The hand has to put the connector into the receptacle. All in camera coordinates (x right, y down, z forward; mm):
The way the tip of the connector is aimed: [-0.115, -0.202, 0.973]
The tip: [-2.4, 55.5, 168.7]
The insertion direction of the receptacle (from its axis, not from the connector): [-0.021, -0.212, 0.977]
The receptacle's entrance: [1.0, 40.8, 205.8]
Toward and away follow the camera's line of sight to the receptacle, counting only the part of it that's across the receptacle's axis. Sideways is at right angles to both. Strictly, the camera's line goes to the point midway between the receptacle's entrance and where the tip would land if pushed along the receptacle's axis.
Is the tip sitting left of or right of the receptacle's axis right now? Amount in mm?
Left, 4 mm

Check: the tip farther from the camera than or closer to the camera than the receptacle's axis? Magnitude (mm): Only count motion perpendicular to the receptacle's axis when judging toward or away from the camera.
Farther, 6 mm

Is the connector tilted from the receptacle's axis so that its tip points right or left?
Left
